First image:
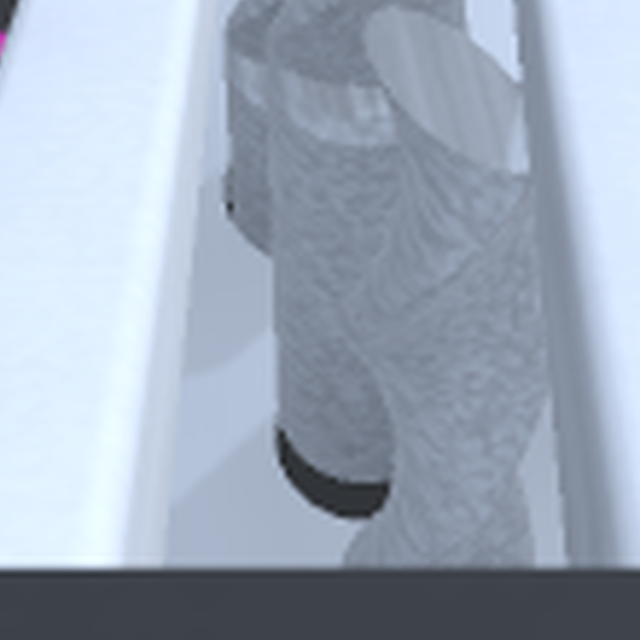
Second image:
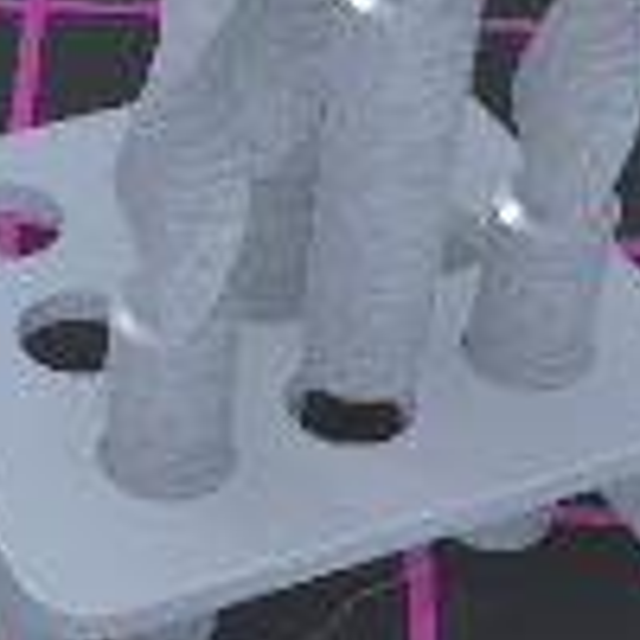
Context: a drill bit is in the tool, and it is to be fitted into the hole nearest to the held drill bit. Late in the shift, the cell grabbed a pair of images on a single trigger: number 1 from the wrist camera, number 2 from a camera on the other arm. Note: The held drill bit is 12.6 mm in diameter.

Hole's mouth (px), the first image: [368, 432]
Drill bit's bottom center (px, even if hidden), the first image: [365, 409]
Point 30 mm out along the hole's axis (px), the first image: [369, 210]
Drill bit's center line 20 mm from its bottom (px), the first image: [366, 261]
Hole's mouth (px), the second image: [350, 400]
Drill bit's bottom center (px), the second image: [360, 369]
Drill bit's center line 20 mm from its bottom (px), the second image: [382, 207]
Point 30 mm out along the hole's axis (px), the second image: [383, 156]
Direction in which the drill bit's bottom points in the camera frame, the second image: [-0.01, 0.67, 0.75]
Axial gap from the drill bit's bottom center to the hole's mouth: 4.3 mm
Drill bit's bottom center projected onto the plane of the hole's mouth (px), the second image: [355, 401]
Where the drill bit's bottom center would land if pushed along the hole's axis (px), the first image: [365, 438]

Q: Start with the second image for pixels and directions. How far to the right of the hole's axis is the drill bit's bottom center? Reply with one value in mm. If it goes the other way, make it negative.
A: 0.5

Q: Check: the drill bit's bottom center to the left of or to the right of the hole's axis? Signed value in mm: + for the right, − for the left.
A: 0.5
